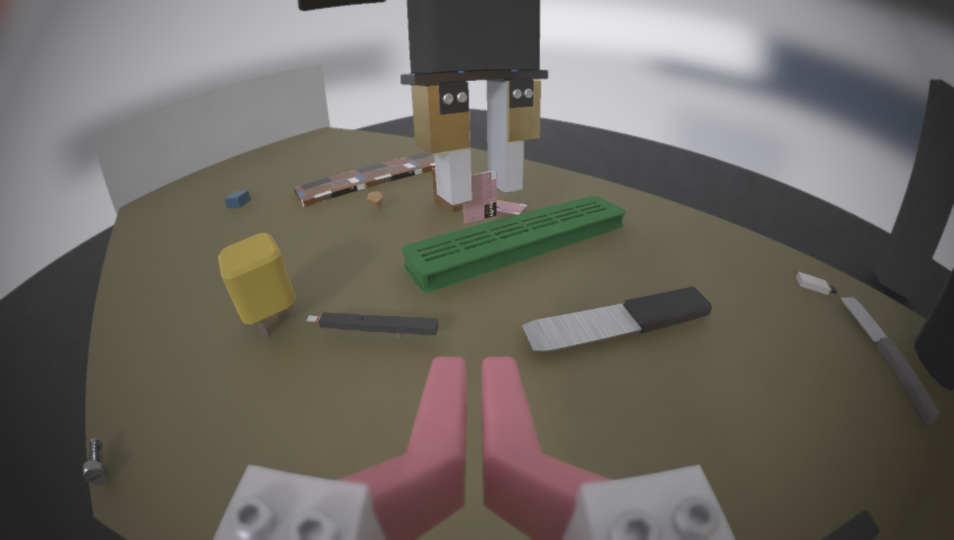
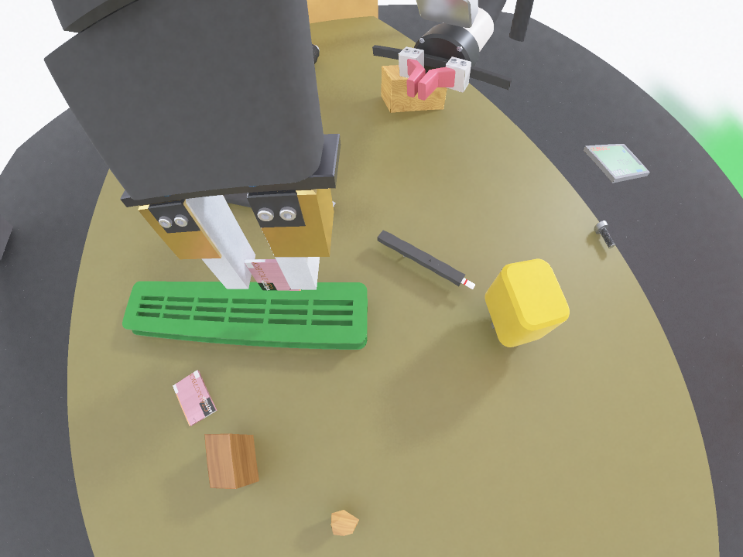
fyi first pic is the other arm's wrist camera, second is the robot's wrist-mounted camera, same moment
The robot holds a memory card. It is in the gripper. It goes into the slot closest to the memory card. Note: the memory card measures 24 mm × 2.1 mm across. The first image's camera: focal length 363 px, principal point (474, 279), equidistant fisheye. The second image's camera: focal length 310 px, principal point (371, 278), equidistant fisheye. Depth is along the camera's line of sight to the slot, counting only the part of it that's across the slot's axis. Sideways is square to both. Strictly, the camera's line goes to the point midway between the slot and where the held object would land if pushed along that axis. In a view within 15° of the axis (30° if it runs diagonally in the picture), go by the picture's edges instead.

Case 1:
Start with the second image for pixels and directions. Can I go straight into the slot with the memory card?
Yes. It's lined up and straight, so guide it straight in.
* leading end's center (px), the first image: (480, 219)
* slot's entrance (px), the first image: (480, 243)
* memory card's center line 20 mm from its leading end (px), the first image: (479, 191)
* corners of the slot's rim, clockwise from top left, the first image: (463, 247), (495, 238), (497, 240), (465, 249)
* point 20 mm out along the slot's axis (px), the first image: (480, 217)
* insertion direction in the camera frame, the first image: [0.02, 0.82, 0.57]
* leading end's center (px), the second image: (281, 289)
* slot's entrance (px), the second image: (289, 302)
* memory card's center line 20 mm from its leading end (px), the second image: (272, 272)
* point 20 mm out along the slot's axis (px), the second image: (281, 288)
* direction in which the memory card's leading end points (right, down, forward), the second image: [0.00, 0.48, 0.88]
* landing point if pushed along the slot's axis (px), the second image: (289, 302)
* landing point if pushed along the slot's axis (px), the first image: (480, 243)
